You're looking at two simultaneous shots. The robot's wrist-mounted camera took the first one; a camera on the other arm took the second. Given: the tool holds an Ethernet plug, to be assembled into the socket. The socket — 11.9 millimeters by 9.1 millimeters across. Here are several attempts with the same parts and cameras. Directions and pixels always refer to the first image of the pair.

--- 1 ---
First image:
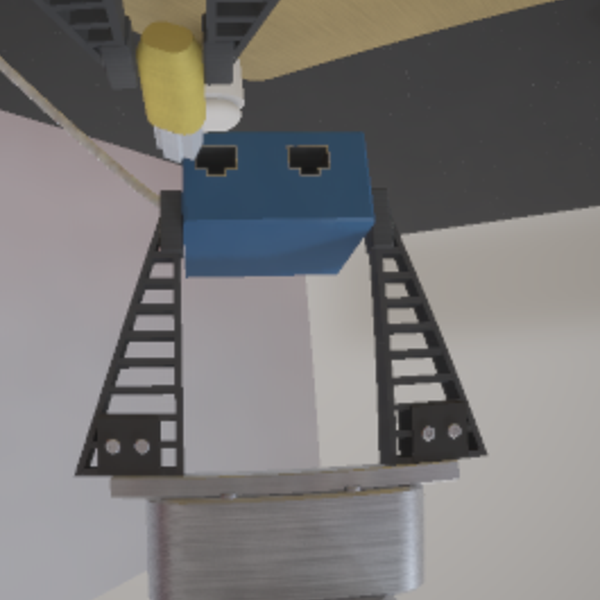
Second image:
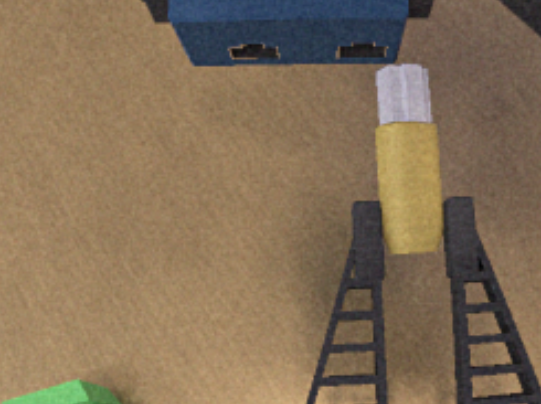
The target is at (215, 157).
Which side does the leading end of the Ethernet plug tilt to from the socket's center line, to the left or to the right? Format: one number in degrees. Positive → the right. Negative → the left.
+3
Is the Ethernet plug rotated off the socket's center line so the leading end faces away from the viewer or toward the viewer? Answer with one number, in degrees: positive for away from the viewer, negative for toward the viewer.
-6
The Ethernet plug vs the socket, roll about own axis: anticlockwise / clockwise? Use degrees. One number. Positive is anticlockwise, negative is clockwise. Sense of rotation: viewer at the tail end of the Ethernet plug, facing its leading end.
-25
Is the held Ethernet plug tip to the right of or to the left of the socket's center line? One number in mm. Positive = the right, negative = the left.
-10.4

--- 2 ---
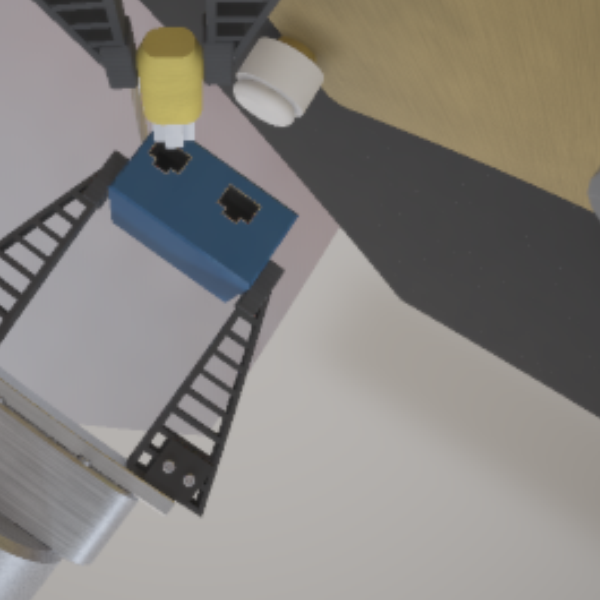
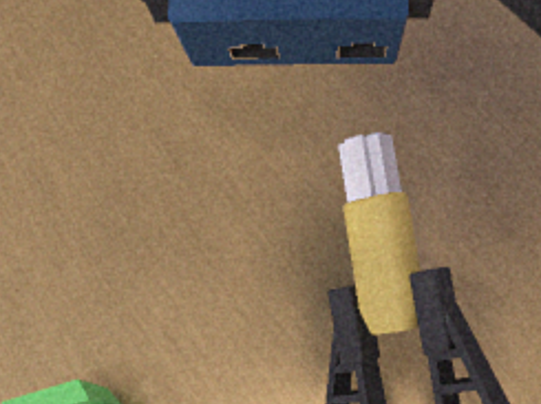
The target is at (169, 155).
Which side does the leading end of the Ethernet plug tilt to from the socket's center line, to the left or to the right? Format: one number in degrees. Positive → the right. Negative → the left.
+7
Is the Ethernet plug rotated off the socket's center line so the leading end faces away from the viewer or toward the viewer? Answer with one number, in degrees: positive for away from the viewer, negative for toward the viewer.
-5
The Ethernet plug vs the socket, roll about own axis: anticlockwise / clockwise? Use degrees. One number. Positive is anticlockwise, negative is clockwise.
+36
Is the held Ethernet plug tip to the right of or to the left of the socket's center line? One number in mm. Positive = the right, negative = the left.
-0.1

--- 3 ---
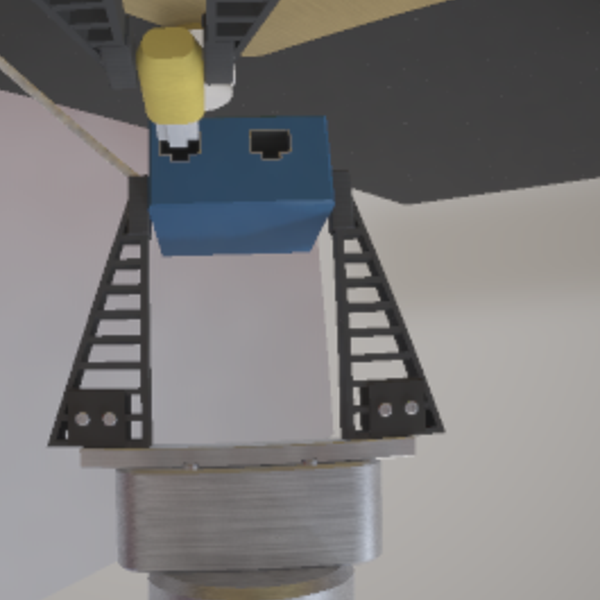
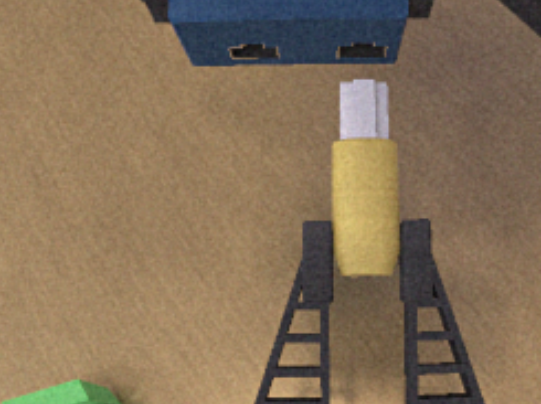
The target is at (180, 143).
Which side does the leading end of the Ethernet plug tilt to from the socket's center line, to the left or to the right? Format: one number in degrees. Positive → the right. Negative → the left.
0
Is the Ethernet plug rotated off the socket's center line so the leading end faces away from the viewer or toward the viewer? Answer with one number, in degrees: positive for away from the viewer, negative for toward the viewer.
0
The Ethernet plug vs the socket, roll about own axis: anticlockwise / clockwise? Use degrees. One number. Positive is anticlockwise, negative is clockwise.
0
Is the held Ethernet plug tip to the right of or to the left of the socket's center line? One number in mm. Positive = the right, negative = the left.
0.0

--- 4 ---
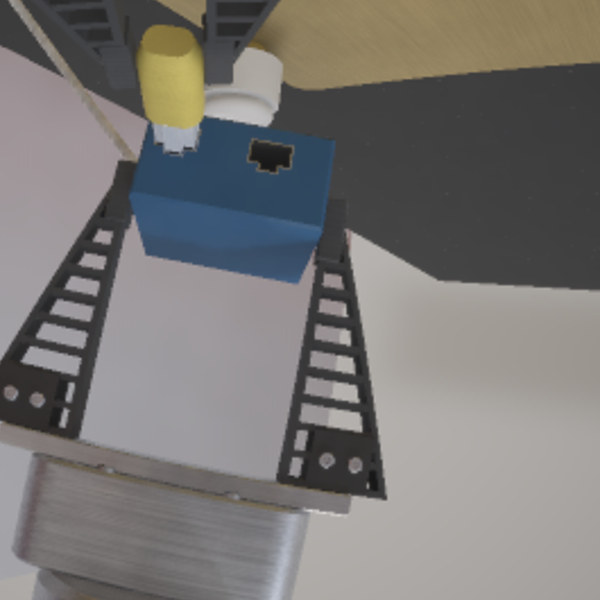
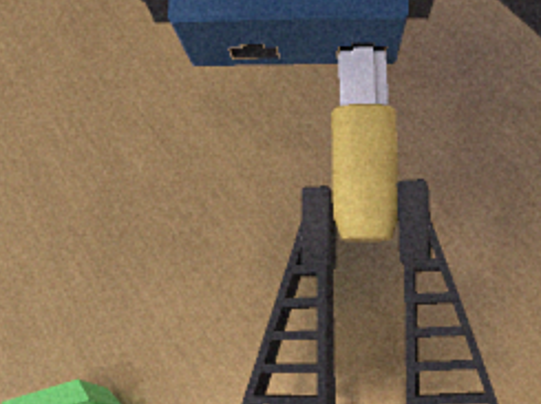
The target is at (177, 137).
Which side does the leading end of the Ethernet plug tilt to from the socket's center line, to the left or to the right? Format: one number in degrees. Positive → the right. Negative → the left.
0
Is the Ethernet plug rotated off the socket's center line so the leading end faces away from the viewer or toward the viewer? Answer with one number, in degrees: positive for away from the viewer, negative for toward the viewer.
0
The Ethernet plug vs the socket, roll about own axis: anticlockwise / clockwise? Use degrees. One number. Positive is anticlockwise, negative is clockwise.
0
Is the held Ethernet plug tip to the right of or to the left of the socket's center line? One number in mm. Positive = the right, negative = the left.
0.0

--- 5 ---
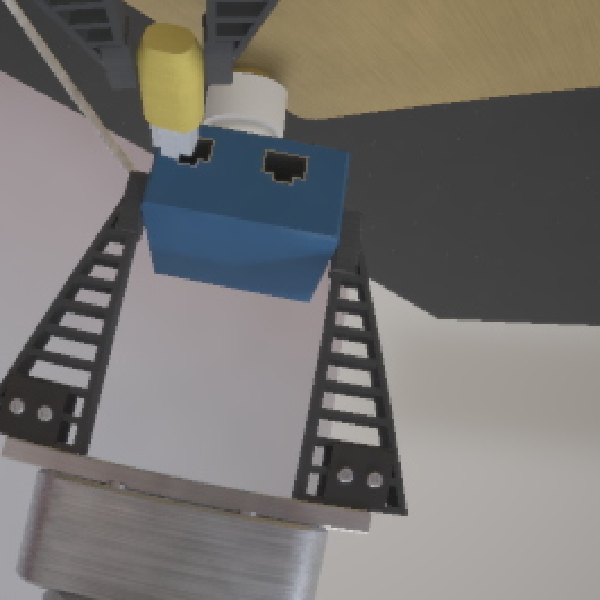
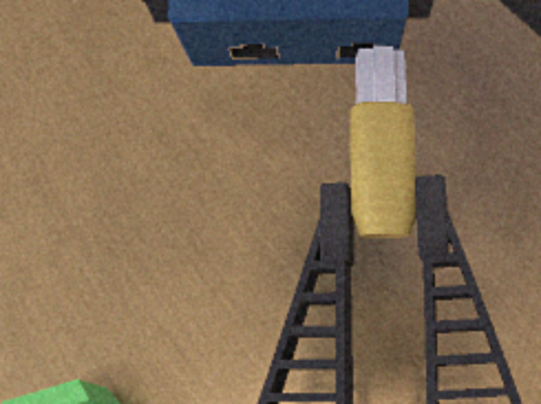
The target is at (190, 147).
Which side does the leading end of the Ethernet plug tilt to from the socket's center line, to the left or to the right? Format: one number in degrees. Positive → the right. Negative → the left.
0
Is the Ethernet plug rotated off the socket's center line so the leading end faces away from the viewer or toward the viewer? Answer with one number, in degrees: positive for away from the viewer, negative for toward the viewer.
0
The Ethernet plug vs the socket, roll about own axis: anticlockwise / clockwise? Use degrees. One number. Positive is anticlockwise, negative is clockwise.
-7
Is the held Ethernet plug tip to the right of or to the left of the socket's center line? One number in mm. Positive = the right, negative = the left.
-4.2

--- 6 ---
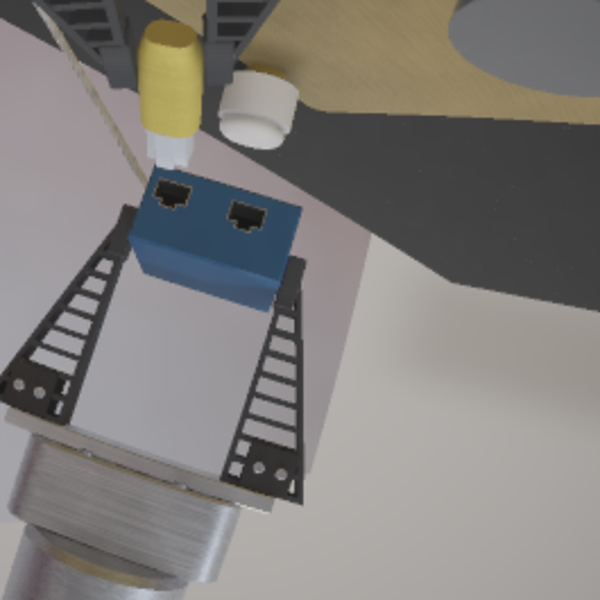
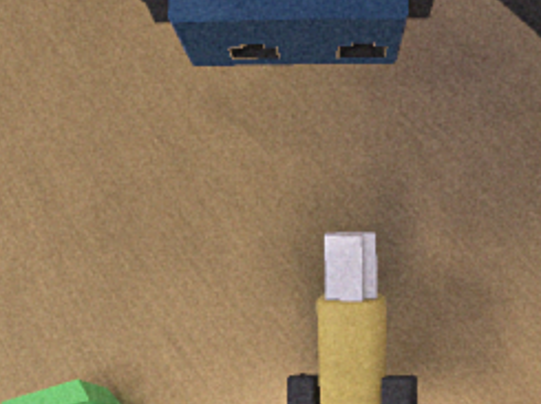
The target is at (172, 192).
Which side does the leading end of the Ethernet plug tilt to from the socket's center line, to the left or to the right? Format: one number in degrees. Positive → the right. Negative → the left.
-5
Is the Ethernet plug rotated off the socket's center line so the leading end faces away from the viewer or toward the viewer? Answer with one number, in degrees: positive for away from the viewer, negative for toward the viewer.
-13
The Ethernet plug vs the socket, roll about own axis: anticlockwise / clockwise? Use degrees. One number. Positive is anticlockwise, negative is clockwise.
+1
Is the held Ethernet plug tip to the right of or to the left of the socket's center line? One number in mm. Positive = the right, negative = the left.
+1.4
